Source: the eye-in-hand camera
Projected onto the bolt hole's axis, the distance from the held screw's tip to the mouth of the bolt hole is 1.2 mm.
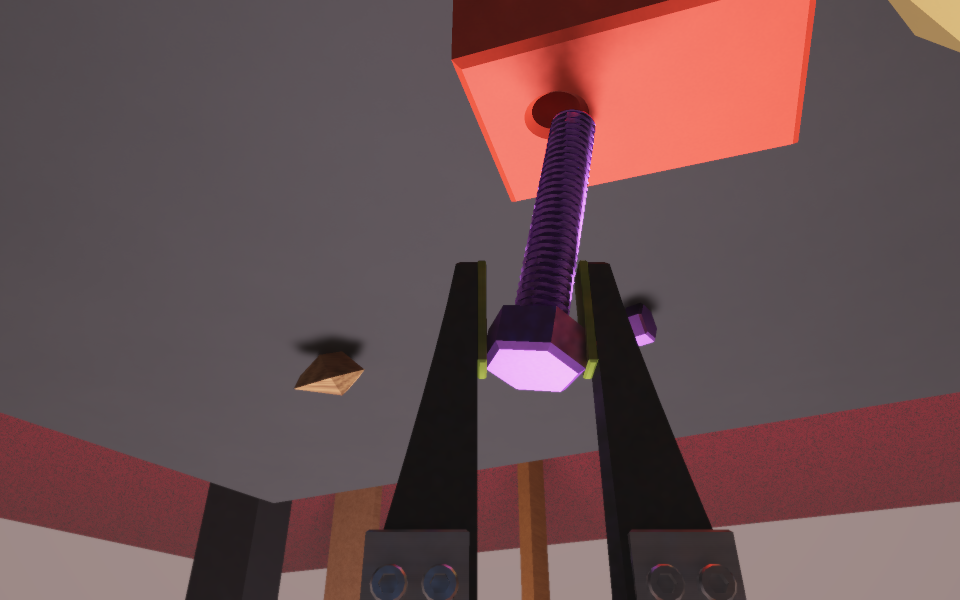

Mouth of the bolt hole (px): [556, 116]
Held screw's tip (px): [573, 125]
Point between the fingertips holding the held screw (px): [531, 270]
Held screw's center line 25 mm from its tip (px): [561, 195]
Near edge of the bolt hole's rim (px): [554, 97]
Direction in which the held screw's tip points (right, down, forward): [0.20, -0.82, 0.54]
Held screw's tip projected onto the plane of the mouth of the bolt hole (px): [573, 122]

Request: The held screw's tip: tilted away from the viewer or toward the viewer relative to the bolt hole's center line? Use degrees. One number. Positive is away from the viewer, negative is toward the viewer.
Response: 4

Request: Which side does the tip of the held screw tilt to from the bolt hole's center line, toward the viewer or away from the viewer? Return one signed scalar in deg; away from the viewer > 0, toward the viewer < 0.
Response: 4

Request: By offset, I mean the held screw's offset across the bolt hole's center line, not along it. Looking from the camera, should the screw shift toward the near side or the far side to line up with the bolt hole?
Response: Near side

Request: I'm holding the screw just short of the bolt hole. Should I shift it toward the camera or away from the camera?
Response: I should shift it toward the camera.

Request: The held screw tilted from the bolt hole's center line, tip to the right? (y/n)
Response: Yes
